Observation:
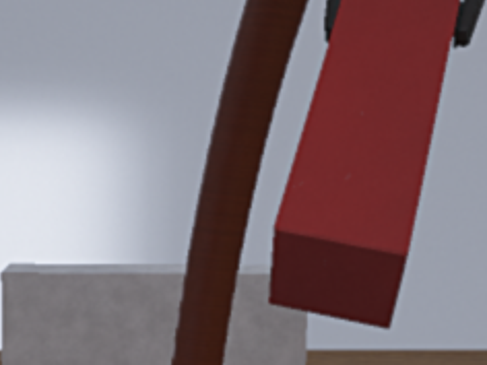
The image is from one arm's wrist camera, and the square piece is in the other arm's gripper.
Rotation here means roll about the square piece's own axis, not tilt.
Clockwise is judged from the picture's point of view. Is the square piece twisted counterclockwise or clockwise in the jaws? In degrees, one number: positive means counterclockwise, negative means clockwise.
-10
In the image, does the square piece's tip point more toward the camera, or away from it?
toward
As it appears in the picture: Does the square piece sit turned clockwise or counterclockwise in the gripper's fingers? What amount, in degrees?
clockwise, 10°
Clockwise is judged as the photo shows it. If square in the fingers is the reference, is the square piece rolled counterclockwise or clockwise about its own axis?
clockwise
